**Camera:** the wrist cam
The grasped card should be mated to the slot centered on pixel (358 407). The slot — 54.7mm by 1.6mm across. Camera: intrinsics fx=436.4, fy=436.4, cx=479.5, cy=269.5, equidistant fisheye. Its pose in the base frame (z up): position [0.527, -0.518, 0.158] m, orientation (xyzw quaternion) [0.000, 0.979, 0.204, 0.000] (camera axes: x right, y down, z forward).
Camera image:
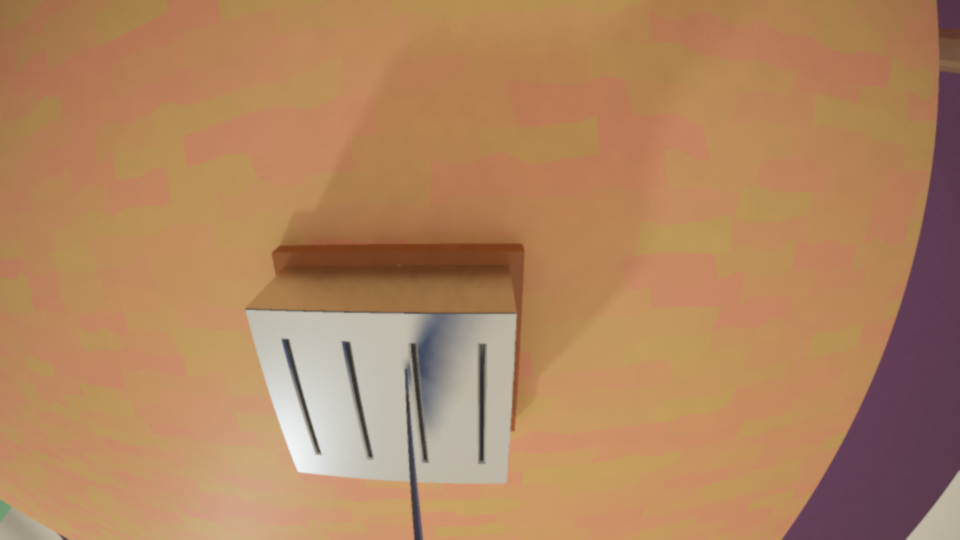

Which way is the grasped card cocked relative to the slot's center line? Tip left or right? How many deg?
4° left

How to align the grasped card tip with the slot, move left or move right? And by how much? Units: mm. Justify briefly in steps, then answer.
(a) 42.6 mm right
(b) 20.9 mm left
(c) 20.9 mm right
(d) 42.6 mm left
Tip at [411, 442], slot at [358, 407]
Gap along the axis ≈ 8.9 mm
Pushed straight in, it lands at [414, 424]
Its miss has a component of 58.9 px right
Scale that way ≈ 2.82 px/mm
Offset = 58.9 / 2.82 = 20.9 mm
Answer: b

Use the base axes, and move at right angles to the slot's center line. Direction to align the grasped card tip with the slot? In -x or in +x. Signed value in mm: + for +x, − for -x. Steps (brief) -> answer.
Move right ≈ -20.9 mm, along [-0.95, 0.30, 0.00]
Move away from the camera ≈ -1.0 mm, along [0.30, 0.95, 0.00]
x: -20.9 × -0.95 + -1.0 × 0.3 = 19.6 mm
Answer: 19.6

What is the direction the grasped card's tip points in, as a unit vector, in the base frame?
[0.18, 0.33, -0.93]

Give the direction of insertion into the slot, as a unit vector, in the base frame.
[0.00, 0.00, -1.00]

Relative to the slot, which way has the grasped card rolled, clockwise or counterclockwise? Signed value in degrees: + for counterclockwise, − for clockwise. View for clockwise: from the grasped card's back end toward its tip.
0

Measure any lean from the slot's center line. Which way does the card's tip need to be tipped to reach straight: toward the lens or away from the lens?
Toward the lens, by 21°.
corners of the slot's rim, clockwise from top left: [344, 344], [348, 345], [371, 457], [367, 457]
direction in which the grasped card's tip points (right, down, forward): [-0.18, -0.07, 0.98]
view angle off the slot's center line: 44°
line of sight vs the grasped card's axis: 27°
